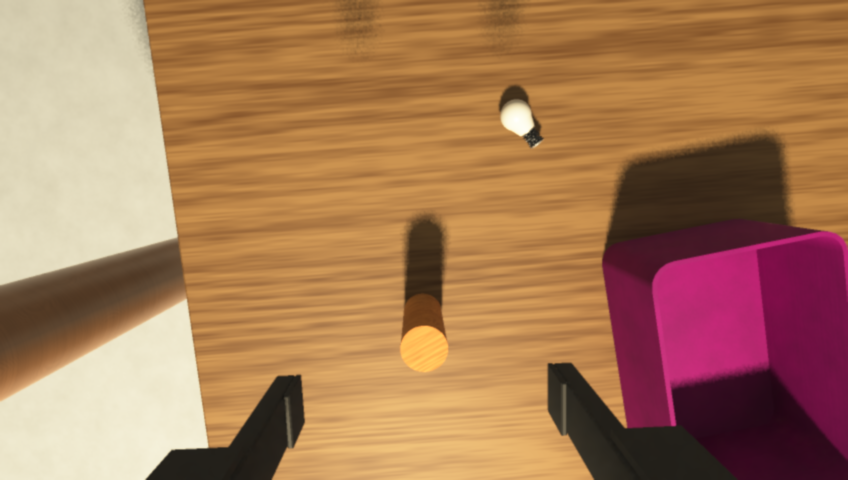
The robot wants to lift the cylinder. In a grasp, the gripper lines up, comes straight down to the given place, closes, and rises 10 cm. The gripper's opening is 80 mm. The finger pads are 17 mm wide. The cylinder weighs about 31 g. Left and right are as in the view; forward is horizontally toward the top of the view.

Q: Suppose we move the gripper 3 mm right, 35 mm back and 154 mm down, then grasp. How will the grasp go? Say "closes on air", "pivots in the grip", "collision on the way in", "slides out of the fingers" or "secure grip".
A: secure grip

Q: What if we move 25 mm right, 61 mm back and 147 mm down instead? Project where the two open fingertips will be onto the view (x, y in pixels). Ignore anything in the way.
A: (398, 383) and (522, 377)

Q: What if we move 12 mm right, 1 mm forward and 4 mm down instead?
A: (343, 391) and (580, 380)

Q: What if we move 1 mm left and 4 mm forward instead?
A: (300, 388) and (544, 377)

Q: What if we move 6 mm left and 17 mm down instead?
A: (297, 377) and (518, 367)

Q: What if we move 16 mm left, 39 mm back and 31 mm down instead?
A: (283, 455) and (483, 446)

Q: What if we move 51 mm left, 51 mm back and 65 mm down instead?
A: (228, 438) and (398, 430)

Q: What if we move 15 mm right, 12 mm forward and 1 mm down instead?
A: (349, 362) and (593, 351)
